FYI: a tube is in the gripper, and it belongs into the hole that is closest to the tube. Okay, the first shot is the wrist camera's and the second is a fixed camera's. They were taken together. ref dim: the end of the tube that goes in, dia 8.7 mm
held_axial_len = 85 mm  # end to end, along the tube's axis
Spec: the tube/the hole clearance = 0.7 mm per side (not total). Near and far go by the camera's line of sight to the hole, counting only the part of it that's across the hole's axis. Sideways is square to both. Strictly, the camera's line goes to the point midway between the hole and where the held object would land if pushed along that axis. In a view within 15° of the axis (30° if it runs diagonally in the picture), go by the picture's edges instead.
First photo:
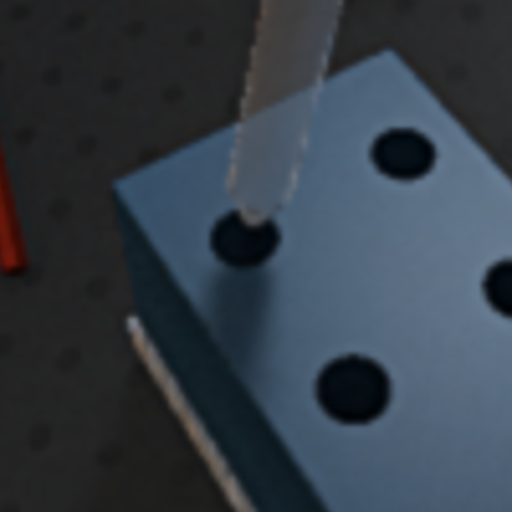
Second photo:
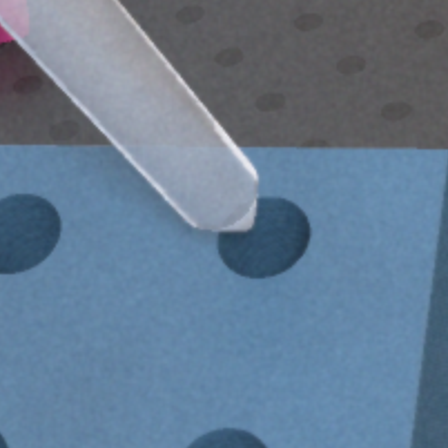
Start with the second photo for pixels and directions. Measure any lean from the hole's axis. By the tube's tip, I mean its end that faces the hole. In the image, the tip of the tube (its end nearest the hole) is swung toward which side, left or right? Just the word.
right

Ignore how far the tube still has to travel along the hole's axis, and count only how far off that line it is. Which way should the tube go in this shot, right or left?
It should go right.

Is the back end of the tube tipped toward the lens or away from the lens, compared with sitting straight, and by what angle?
Toward the lens, 5°

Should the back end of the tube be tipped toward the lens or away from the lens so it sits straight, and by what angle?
Away from the lens, 5°

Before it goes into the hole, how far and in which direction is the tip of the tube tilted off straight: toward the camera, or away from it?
5° away from the camera
